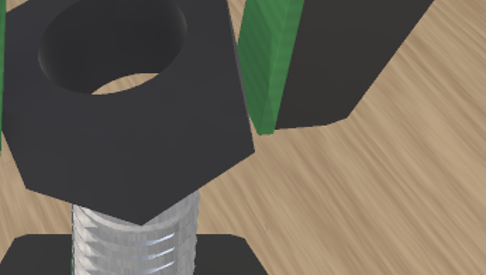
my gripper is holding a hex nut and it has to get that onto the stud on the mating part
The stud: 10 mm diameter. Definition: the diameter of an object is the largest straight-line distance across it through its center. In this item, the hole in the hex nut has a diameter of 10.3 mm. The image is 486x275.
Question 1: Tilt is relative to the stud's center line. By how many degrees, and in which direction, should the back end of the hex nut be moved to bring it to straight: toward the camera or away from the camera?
3.1°, away from the camera
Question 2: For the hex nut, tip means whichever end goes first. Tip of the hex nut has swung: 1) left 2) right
2
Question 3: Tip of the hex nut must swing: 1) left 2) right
1
